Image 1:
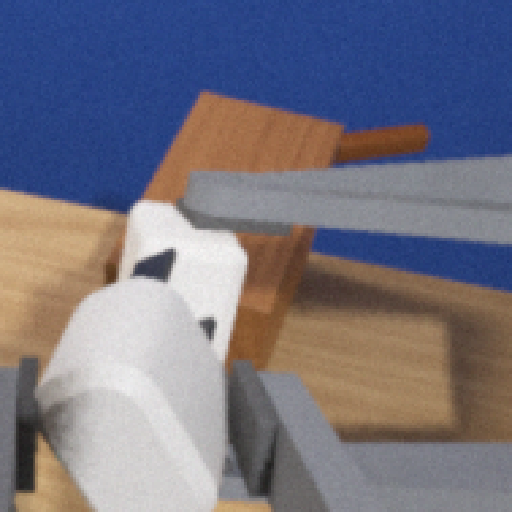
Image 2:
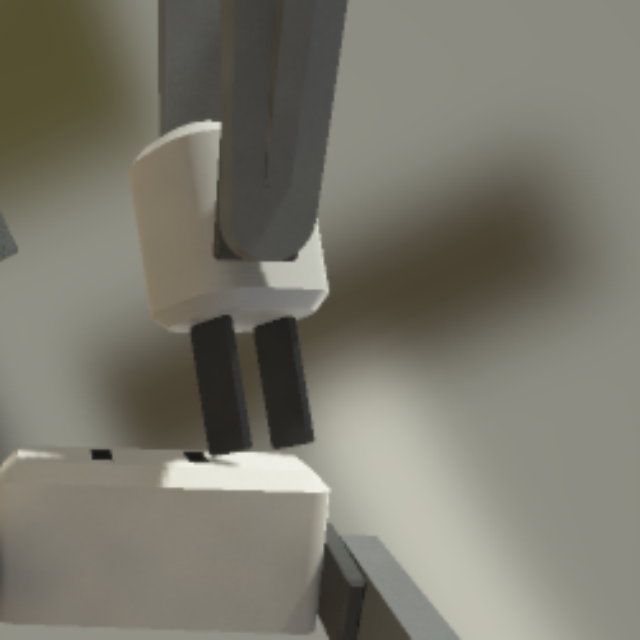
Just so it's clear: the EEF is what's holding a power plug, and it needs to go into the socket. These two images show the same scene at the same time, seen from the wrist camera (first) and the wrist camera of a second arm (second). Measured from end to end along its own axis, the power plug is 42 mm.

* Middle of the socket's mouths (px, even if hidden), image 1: [166, 379]
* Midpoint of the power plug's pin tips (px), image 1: [177, 291]
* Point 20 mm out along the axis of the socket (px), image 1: [182, 443]
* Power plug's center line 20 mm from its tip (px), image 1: [153, 362]
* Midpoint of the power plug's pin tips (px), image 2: [263, 449]
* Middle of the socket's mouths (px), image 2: [148, 456]
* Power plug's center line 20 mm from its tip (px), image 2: [240, 305]
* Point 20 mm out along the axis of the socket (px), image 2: [156, 305]
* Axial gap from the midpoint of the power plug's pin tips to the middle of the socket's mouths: 1 mm
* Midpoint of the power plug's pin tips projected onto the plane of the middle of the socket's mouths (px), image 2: [262, 457]
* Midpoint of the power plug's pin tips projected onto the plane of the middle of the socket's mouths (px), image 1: [176, 288]

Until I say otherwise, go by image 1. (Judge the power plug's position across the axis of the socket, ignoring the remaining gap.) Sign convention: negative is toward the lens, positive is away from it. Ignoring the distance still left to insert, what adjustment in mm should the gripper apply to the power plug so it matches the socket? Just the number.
15

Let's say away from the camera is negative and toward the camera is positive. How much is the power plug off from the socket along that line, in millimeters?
+15 mm

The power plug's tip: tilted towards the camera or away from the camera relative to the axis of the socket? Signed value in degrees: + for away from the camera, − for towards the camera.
-3

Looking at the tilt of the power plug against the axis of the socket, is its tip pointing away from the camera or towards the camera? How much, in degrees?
3° towards

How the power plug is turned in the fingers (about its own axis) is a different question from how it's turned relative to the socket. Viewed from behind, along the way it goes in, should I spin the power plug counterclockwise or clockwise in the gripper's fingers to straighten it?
clockwise

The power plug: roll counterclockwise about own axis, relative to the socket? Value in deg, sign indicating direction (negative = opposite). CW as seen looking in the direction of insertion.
39

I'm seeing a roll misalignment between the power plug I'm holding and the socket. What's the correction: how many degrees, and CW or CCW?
39° CW
